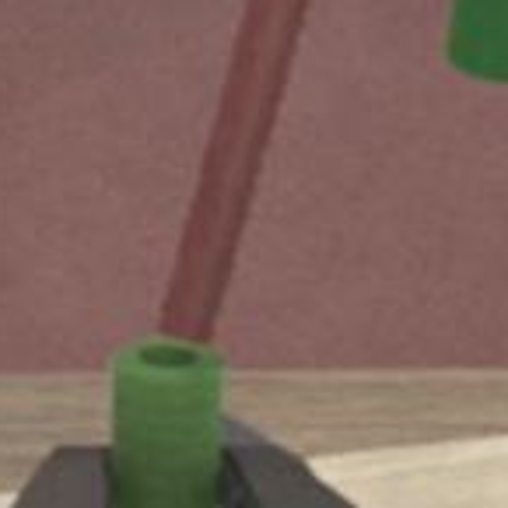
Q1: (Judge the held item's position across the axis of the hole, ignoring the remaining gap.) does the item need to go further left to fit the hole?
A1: yes

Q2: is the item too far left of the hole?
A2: no

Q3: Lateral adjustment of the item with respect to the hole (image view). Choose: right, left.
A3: Left

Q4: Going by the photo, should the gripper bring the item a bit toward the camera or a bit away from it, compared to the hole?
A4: A bit away from the camera, 2.1 mm.

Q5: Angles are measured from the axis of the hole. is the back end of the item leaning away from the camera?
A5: yes

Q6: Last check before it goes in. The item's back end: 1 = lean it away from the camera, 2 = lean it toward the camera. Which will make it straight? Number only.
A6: 2

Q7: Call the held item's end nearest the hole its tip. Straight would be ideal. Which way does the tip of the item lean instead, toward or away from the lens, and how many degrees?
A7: Toward the lens, 9°

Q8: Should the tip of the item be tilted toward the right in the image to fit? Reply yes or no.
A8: yes

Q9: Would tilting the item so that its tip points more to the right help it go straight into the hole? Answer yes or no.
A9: yes

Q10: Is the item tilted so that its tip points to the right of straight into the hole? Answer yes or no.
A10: no
